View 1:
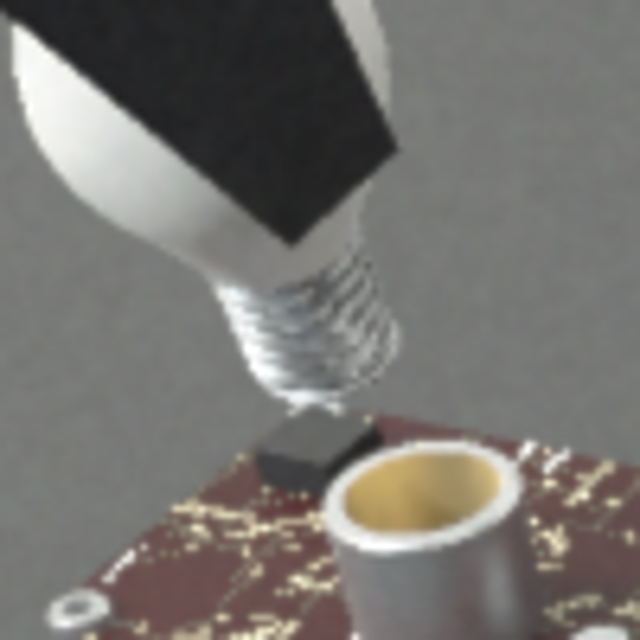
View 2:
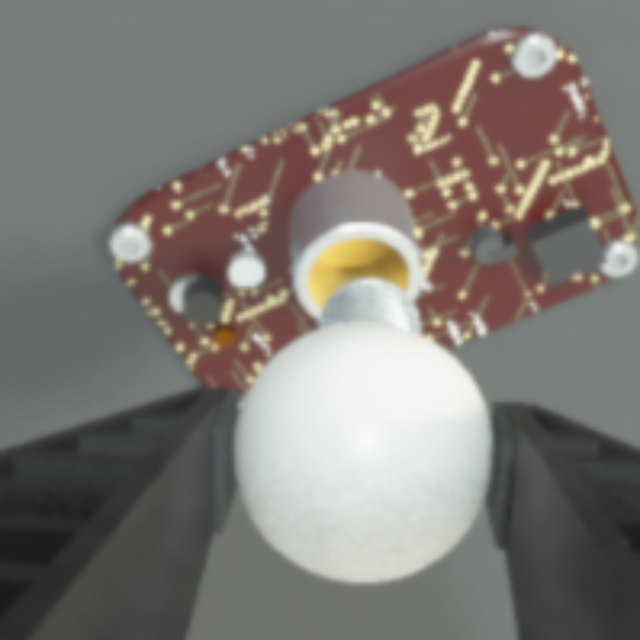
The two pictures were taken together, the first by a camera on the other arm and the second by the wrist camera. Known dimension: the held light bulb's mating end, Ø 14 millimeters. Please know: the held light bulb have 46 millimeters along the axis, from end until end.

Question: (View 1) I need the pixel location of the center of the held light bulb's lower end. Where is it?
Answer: [329, 356]

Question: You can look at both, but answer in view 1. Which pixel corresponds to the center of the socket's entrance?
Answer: [421, 491]

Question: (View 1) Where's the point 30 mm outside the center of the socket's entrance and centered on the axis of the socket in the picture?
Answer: [352, 209]

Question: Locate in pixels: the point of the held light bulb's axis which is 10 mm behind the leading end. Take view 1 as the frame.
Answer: [293, 272]

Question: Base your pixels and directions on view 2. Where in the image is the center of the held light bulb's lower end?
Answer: [369, 322]

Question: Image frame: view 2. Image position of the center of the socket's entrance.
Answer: [359, 280]

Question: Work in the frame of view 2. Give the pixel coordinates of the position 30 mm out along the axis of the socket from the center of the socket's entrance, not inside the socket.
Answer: [379, 416]

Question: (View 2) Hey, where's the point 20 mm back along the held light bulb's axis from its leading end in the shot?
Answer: [365, 399]

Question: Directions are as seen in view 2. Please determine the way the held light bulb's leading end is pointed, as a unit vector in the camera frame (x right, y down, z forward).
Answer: [0.07, -0.52, 0.85]

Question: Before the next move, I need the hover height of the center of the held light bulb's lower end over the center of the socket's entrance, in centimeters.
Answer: 1.74 cm

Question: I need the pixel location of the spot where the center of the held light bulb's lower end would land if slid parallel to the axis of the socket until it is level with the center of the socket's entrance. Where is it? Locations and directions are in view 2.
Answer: [357, 248]

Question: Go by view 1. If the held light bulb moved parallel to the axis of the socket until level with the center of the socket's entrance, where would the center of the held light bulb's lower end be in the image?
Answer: [371, 515]

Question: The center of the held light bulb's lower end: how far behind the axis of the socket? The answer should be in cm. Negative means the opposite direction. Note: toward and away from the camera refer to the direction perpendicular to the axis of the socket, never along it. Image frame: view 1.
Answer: -0.25

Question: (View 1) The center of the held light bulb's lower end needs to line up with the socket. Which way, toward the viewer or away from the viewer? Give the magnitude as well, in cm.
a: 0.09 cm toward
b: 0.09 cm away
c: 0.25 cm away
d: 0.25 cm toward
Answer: c

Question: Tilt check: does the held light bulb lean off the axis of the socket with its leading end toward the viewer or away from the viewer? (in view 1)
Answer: away

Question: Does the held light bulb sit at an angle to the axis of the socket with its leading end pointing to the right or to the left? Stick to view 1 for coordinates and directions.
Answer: right

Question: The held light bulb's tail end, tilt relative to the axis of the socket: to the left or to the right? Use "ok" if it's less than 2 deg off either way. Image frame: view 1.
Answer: left

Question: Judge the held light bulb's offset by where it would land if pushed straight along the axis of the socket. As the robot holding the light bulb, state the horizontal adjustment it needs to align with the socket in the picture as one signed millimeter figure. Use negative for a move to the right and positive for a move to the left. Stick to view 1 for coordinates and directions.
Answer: -5.2 mm

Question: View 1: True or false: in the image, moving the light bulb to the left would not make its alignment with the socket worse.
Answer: False

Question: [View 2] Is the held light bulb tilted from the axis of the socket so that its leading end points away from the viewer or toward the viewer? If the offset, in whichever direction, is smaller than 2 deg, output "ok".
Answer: away
